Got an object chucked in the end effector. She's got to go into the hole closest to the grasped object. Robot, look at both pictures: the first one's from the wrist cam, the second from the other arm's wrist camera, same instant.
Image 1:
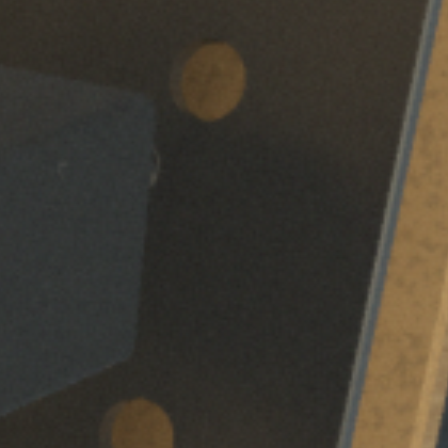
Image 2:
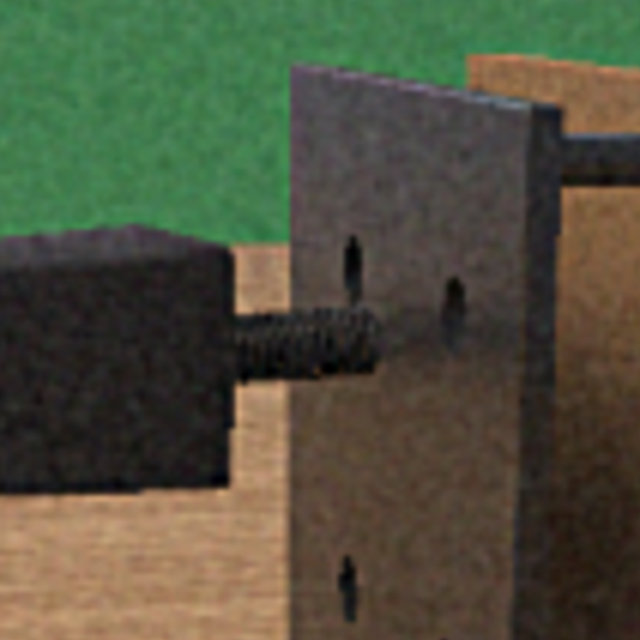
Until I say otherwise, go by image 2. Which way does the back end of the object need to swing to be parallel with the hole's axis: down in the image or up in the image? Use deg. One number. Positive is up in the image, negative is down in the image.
1

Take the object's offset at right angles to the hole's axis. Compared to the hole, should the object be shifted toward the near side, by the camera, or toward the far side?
Toward the far side, 9.0 mm.

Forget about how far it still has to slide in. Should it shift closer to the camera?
No

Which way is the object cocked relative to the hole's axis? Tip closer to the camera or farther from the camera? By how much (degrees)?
14° farther

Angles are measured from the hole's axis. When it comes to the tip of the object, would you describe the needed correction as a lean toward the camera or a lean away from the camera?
Toward
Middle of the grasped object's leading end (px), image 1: (127, 162)
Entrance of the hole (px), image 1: (206, 79)
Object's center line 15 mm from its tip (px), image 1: (61, 189)
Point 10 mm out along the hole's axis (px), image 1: (169, 68)
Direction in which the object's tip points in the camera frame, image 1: [0.33, -0.24, 0.91]
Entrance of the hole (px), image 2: (353, 271)
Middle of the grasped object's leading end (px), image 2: (367, 340)
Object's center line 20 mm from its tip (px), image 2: (208, 351)
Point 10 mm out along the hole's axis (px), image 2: (269, 273)
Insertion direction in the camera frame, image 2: [0.98, -0.05, 0.19]
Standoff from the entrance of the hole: 1.1 mm
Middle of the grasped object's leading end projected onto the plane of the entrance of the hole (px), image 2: (376, 340)
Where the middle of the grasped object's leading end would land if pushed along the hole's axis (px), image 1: (131, 163)
